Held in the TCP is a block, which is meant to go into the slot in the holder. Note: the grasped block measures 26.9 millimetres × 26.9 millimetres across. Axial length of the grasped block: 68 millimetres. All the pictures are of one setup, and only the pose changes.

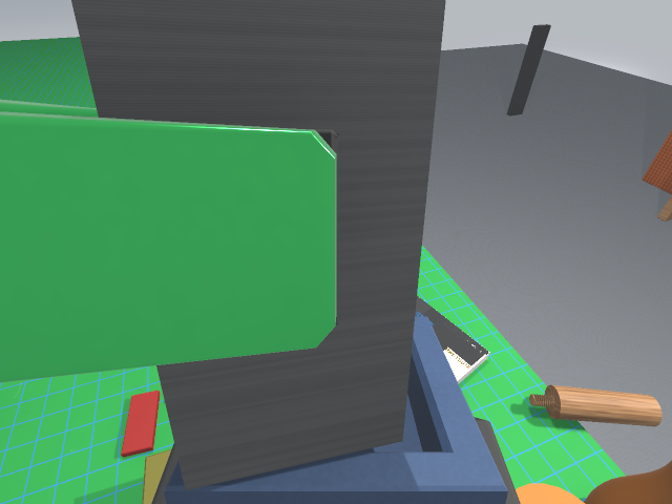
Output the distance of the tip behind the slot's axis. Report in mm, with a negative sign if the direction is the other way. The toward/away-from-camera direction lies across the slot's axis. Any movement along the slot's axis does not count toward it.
-4.6

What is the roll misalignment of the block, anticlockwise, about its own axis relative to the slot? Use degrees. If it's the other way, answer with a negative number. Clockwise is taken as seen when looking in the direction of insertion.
+14

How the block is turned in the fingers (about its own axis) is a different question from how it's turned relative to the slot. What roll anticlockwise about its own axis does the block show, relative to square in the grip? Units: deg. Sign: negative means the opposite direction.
+17

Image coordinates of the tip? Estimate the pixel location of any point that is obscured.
(287,391)

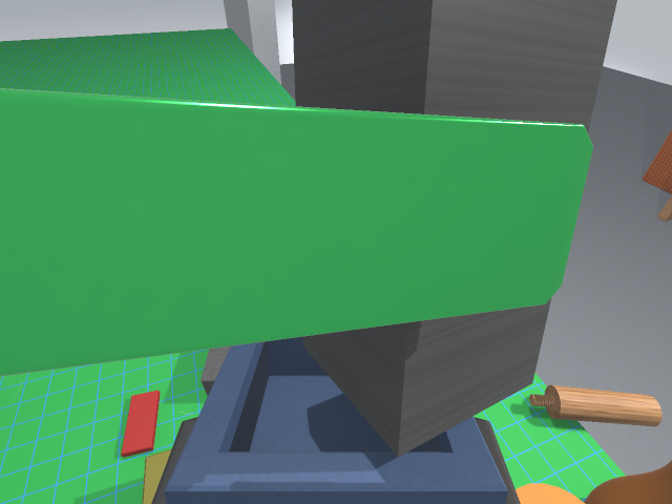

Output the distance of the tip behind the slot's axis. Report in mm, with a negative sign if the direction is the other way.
+1.8

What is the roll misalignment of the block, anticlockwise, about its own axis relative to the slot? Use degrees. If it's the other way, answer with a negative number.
+30

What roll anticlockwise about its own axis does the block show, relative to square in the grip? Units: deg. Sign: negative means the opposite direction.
+30

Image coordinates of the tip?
(409,367)

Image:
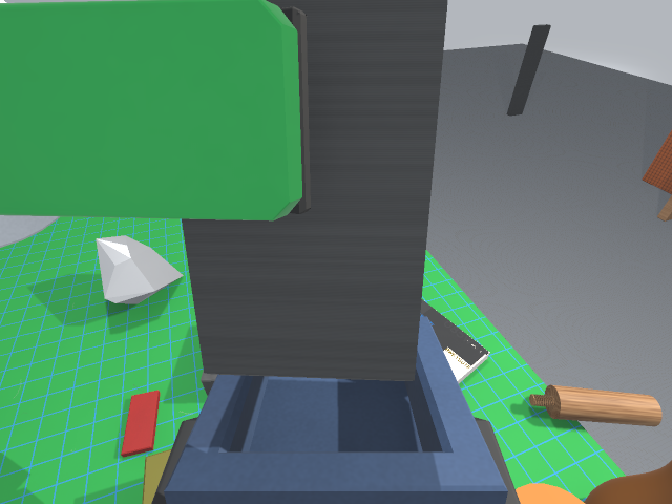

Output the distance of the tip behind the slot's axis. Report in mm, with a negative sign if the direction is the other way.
+0.1

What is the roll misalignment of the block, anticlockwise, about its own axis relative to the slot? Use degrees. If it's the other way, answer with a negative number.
-3

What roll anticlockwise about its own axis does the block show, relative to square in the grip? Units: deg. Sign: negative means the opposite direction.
+22

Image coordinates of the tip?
(318,326)

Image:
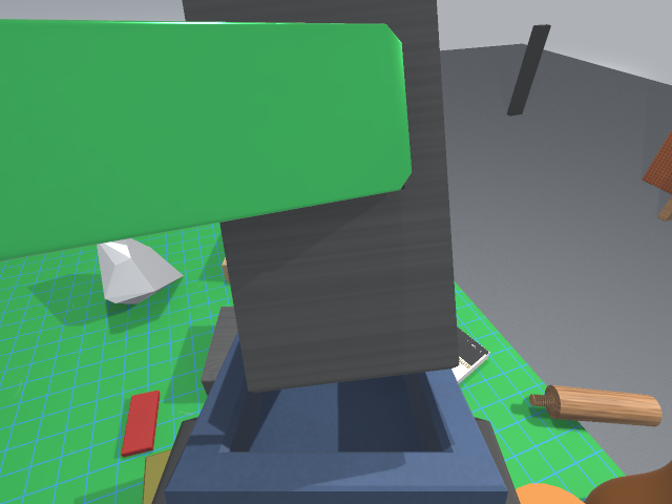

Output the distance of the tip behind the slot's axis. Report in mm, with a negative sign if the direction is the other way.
-0.5

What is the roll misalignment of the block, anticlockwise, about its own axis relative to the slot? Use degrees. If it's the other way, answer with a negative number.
+2

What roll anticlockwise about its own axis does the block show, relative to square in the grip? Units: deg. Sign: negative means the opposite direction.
+1

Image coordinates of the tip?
(348,340)

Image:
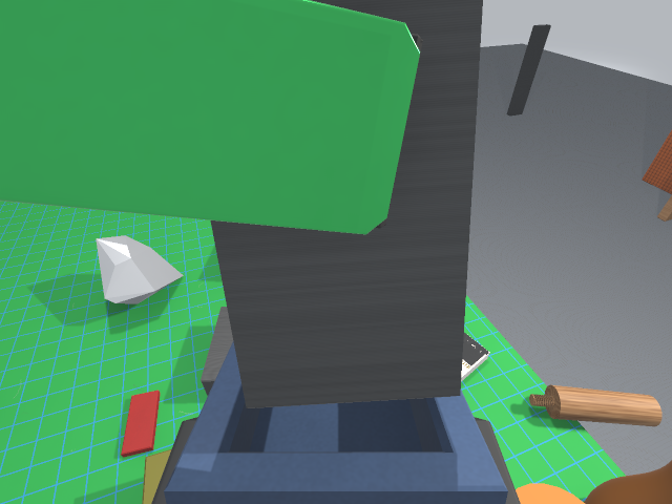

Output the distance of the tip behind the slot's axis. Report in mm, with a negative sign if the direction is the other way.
-1.4

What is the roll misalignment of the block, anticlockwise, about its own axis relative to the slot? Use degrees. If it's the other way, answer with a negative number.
0

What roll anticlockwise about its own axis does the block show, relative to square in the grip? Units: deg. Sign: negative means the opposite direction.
+10

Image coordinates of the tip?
(348,344)

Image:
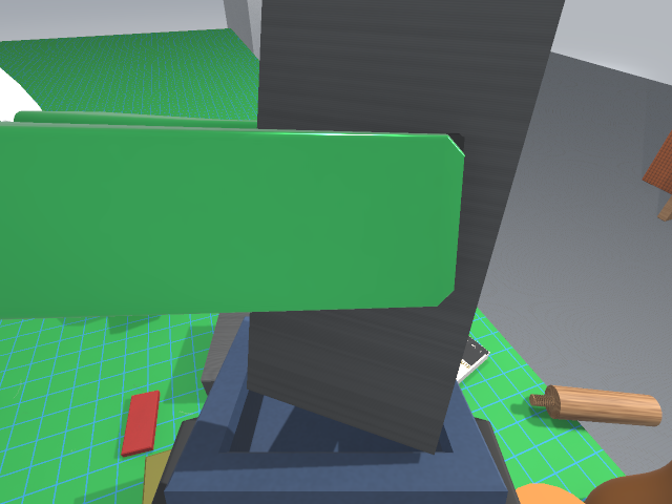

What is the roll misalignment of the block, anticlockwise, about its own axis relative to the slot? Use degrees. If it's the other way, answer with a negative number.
-18

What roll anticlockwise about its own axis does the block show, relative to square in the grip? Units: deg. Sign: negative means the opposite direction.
-3

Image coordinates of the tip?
(358,366)

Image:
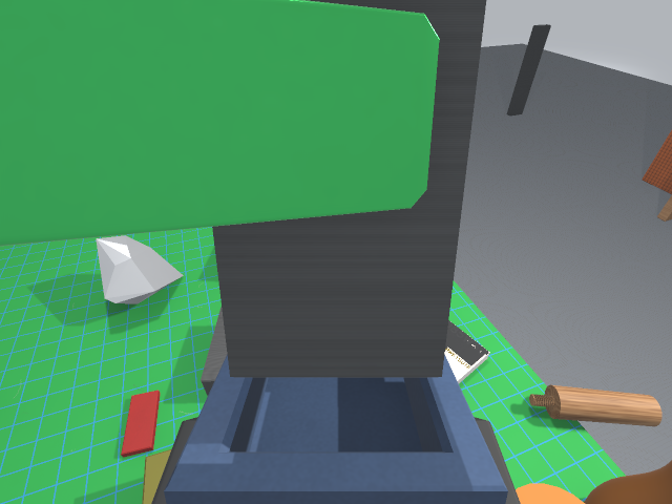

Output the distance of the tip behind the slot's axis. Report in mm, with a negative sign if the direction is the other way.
0.0

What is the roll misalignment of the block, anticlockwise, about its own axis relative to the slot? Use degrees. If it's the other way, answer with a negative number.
0

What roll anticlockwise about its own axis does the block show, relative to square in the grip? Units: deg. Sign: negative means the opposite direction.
0

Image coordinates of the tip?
(336,325)

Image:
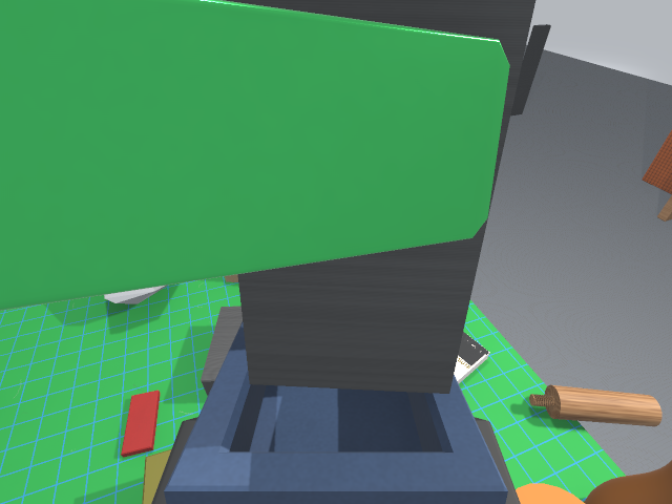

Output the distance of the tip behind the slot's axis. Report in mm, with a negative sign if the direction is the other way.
+1.8

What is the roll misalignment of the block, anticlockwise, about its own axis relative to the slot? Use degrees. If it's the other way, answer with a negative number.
-2

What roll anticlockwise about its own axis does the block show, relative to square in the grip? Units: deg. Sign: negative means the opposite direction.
-9

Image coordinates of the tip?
(349,330)
